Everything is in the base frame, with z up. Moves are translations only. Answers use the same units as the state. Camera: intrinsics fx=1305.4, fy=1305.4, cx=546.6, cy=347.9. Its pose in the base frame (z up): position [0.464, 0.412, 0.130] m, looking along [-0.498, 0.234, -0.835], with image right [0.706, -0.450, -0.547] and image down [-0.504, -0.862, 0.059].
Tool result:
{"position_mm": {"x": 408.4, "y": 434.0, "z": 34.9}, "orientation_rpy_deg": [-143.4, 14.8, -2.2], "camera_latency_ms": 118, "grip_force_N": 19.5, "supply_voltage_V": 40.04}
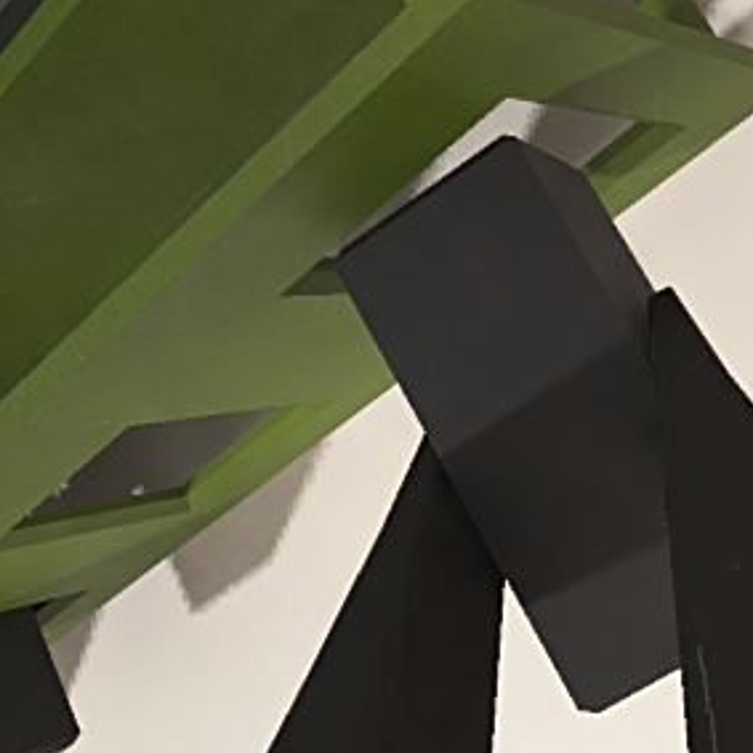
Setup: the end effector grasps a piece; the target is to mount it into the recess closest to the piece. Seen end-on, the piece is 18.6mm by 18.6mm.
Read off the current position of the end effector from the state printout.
{"x": 408.4, "y": 434.0, "z": 34.9}

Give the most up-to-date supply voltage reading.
40.04 V

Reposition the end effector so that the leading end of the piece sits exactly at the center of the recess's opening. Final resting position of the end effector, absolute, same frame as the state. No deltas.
{"x": 407.3, "y": 434.8, "z": 28.1}

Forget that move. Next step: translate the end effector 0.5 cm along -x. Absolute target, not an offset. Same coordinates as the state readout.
{"x": 403.4, "y": 434.0, "z": 34.9}
